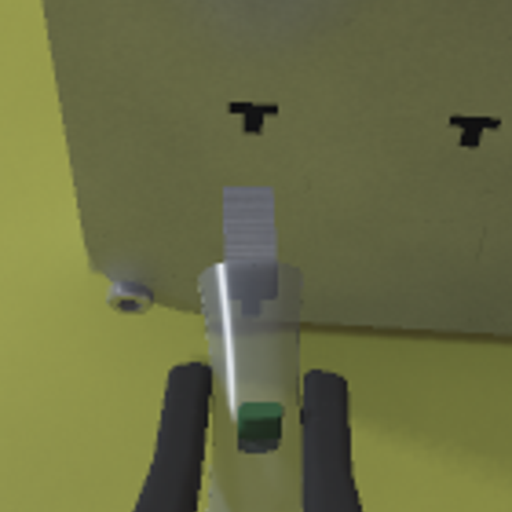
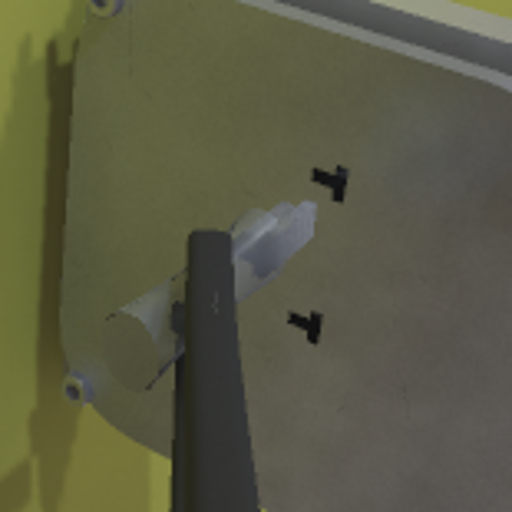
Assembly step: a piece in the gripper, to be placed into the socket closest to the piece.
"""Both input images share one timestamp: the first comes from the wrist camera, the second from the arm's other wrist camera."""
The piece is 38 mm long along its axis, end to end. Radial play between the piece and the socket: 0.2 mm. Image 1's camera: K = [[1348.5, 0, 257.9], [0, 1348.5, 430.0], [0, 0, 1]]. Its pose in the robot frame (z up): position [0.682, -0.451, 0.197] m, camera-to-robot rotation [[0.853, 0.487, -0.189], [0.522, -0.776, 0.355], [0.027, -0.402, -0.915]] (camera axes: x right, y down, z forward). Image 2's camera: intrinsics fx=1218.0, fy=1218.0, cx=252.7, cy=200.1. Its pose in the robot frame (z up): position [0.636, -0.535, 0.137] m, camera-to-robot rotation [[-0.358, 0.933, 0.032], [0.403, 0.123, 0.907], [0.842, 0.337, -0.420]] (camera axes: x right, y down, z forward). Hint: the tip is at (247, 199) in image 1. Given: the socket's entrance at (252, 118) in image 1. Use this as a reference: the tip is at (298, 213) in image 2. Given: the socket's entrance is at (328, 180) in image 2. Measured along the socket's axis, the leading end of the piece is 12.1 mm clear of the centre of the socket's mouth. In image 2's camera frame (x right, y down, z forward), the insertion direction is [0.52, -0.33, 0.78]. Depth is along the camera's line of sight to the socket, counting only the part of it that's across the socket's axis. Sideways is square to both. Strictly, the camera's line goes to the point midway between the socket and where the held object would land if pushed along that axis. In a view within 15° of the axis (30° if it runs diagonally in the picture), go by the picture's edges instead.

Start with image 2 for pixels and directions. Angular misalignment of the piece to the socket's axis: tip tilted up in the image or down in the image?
Up
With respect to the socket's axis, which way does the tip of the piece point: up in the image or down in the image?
Up
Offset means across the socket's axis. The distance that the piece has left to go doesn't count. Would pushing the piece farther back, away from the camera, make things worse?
No
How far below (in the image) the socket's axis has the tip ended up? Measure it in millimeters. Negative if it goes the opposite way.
1.4
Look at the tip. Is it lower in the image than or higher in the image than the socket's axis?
Lower
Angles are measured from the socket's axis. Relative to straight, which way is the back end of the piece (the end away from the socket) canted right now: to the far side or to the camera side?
Far side
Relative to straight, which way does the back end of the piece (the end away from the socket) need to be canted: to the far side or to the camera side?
Camera side
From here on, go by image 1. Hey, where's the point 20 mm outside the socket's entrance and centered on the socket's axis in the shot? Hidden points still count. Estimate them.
(242, 271)
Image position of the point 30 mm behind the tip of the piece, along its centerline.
(259, 454)
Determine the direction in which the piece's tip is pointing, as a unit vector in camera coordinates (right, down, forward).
[-0.04, -0.92, 0.39]
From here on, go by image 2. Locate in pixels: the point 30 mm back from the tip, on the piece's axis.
(169, 320)
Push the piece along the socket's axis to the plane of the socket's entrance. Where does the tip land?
(340, 184)
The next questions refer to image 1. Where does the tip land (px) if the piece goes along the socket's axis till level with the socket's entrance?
(253, 108)
